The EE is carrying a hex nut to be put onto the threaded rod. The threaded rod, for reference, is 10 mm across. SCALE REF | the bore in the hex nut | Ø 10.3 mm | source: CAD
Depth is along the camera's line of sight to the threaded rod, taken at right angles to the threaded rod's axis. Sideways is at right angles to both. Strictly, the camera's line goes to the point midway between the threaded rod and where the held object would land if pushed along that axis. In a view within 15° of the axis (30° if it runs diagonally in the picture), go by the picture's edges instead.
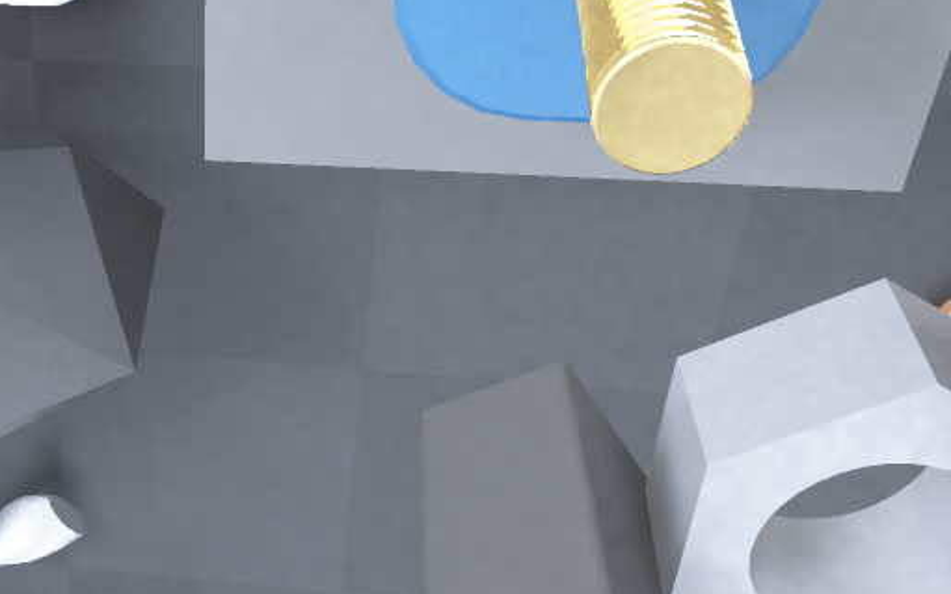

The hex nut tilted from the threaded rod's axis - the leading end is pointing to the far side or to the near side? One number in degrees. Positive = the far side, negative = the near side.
1

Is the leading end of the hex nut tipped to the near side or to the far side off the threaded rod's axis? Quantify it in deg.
Far side, 1°

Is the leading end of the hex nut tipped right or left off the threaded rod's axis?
Left

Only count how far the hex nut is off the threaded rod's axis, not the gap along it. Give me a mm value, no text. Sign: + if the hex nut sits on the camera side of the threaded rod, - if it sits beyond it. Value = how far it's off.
-2

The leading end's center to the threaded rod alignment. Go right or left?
Left

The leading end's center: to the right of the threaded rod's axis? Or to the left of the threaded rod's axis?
Right

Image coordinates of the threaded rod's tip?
(671, 109)

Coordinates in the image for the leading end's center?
(828, 438)

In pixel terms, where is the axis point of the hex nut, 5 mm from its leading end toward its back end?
(853, 503)

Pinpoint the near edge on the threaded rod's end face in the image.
(655, 43)

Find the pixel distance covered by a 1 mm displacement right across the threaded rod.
17.2

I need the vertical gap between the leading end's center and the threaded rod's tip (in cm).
3.2 cm

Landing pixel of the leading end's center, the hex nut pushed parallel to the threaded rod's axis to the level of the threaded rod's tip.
(747, 123)
